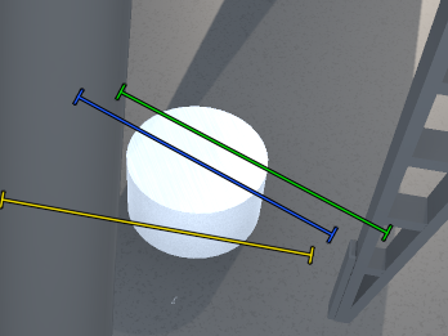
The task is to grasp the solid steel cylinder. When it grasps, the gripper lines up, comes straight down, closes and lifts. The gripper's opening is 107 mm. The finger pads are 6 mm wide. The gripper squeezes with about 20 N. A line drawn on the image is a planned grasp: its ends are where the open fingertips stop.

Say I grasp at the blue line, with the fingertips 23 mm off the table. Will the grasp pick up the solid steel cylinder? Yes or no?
Yes
